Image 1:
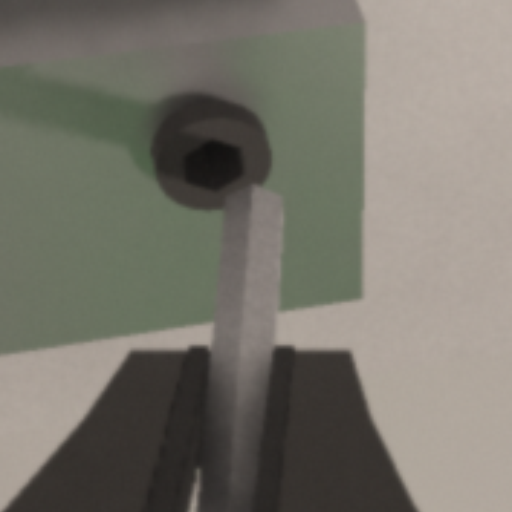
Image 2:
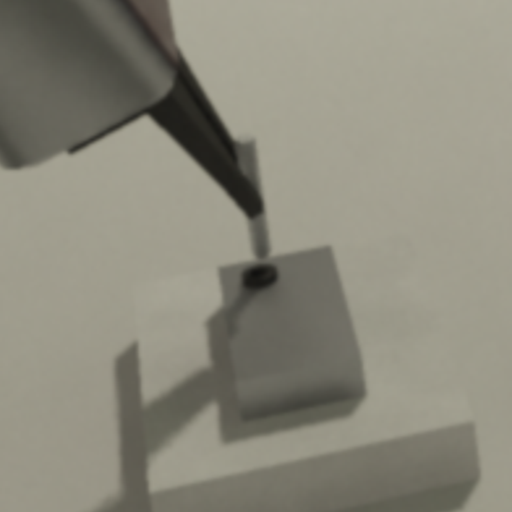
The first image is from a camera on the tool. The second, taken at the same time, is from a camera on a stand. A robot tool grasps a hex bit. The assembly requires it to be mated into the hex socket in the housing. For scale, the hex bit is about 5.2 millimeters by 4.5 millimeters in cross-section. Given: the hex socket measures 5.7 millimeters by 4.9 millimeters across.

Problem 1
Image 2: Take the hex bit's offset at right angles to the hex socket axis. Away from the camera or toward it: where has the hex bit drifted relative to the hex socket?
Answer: Away from it
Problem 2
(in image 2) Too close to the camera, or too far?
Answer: Too far.
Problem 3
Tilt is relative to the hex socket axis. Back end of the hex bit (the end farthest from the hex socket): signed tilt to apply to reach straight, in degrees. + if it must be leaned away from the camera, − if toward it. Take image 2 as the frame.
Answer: 13°
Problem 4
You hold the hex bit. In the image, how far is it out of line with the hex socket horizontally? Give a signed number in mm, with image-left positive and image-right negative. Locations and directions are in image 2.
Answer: -1.5 mm
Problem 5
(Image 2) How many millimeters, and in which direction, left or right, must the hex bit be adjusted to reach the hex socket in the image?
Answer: 1.5 mm, left
